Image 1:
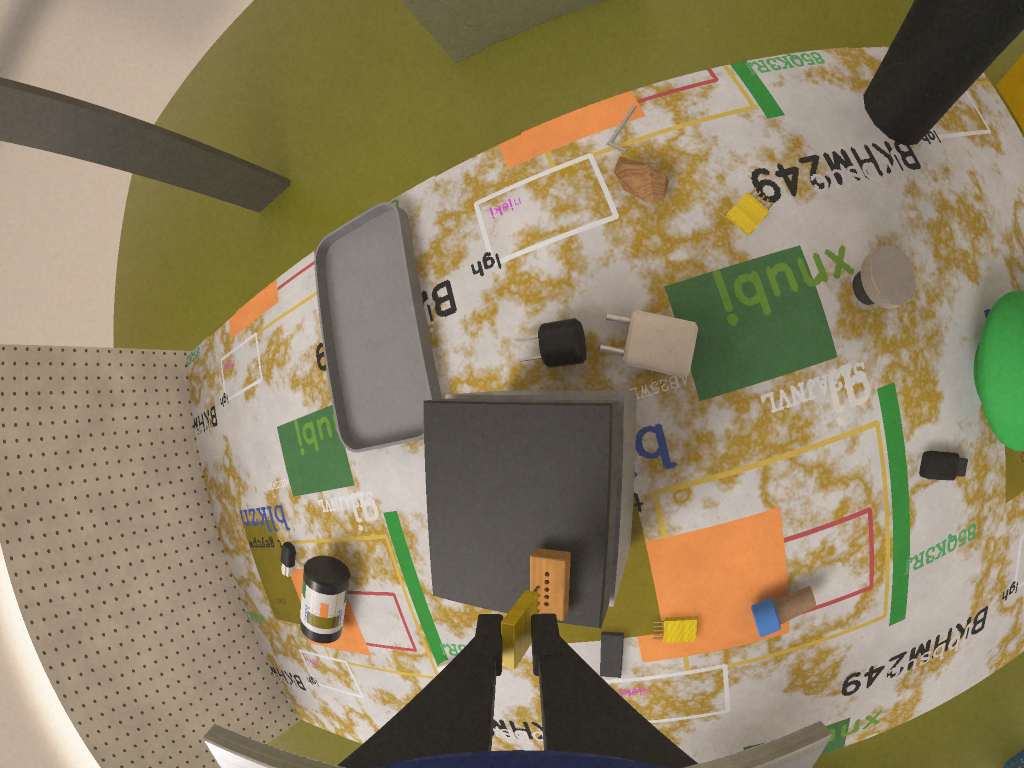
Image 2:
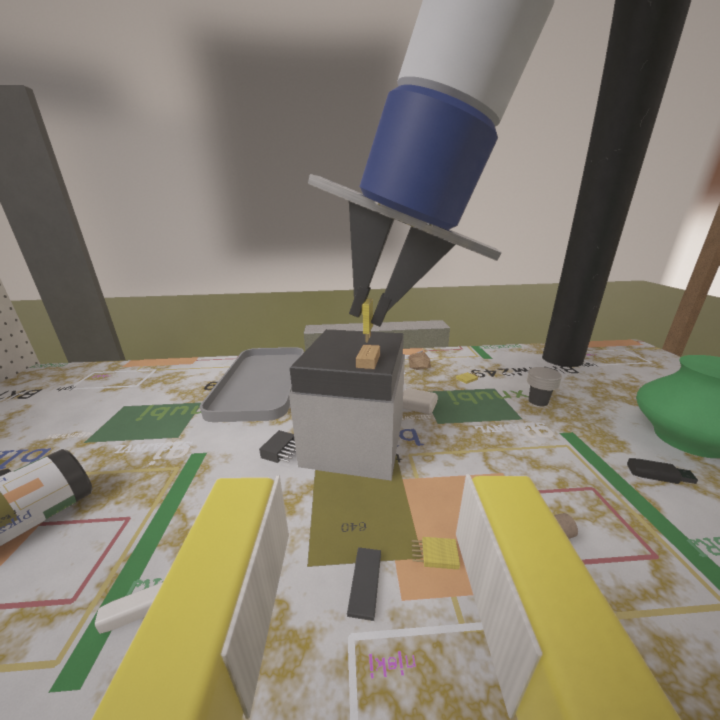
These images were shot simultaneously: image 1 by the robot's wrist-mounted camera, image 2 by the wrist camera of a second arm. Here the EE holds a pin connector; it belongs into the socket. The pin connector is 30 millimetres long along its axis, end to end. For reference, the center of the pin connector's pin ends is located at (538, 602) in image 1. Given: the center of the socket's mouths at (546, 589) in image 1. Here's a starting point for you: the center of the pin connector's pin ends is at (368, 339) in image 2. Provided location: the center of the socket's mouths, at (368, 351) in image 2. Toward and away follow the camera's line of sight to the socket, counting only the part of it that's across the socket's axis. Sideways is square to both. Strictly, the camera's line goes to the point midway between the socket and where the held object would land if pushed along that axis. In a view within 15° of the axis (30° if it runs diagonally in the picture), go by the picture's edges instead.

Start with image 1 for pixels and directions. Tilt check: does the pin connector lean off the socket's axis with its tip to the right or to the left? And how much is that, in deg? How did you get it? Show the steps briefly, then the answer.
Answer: Tip at (538, 602)
20 mm back along its center line: (518, 631)
If it were straight, that would be at (518, 631)
The difference has a component of 0.1 px to the left
At about 3.01 px/mm, that's 0.1 / 3.01 = 0.0 mm
Its tail end leans asin(0.0 / 20) = 0° that way
Final answer: 0°
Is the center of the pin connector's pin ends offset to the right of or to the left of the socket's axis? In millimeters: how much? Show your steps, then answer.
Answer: Tip at (538, 602), socket at (546, 589)
Gap along the axis ≈ 10.5 mm
Pushed straight in, it lands at (546, 590)
Its miss has a component of 0.0 px to the left
Scale that way ≈ 2.52 px/mm
Offset = 0.0 / 2.52 = 0.0 mm
Final answer: 0.0 mm
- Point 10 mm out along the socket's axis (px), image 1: (538, 601)
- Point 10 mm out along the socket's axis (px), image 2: (368, 339)
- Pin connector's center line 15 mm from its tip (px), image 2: (368, 320)
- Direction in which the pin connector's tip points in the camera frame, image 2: [0.02, 0.91, 0.42]
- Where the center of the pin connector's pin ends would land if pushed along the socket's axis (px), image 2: (368, 351)
